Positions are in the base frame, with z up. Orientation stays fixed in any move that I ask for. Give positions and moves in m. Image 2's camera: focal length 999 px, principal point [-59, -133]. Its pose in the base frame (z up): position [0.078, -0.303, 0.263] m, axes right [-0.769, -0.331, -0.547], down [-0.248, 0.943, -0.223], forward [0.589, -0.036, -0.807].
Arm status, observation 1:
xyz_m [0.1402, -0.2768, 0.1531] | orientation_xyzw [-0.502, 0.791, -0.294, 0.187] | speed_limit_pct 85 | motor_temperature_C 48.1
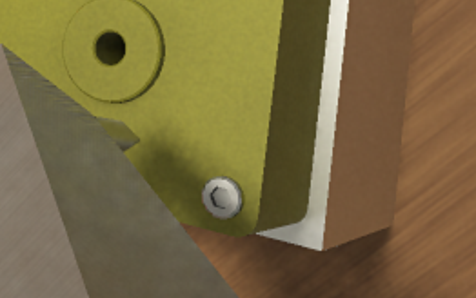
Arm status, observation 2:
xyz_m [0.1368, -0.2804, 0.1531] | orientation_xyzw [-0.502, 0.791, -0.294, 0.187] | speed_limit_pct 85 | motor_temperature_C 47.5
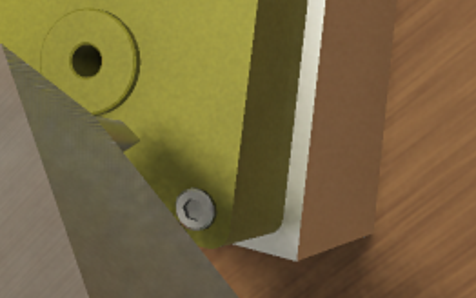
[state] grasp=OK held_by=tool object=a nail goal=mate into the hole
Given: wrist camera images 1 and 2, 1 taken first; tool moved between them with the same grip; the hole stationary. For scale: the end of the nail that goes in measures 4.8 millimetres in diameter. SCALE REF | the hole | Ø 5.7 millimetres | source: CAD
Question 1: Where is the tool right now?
[0.1368, -0.2804, 0.1531]

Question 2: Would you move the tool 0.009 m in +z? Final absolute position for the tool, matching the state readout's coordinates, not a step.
[0.1368, -0.2804, 0.1621]

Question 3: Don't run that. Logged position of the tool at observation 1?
[0.1402, -0.2768, 0.1531]
